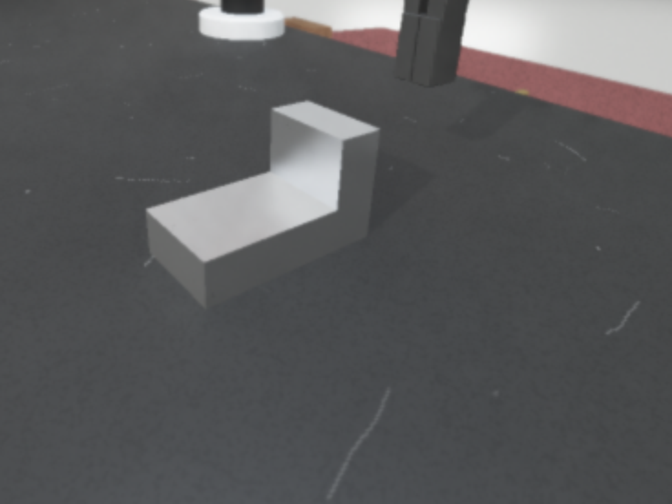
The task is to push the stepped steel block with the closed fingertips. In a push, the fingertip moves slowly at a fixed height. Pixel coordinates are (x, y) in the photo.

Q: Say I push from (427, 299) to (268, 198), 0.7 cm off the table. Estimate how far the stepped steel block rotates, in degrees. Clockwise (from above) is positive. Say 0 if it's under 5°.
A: -58

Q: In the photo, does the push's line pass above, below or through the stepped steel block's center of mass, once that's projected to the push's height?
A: Above it

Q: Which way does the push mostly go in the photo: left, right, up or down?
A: left
